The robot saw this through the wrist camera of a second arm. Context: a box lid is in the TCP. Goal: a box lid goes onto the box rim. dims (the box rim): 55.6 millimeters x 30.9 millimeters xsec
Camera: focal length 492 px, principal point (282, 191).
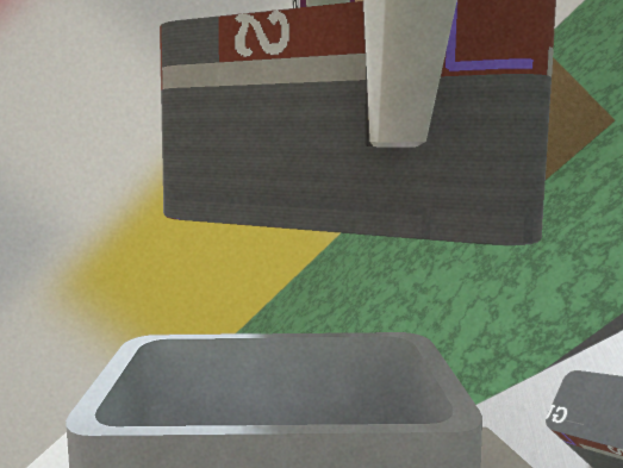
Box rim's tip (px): (275, 373)
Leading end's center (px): (347, 214)
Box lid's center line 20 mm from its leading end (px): (349, 99)
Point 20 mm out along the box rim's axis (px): (273, 249)
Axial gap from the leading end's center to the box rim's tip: 23 mm
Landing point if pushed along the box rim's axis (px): (347, 339)
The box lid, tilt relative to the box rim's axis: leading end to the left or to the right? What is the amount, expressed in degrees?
1 degree left
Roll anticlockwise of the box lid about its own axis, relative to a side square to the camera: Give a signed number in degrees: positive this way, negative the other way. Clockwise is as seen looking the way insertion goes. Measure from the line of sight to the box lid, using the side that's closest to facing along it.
-15
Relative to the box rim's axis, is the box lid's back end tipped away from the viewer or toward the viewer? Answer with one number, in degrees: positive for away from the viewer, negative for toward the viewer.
1
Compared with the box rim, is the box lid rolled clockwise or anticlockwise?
Clockwise
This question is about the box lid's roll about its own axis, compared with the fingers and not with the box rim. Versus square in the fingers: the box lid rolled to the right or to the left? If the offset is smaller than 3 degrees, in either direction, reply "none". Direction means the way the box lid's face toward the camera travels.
Left
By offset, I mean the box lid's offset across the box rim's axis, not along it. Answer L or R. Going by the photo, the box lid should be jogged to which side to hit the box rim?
L
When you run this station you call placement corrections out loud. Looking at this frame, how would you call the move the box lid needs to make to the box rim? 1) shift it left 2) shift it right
1
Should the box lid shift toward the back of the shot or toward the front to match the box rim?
Toward the front
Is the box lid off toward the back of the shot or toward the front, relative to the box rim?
Toward the back
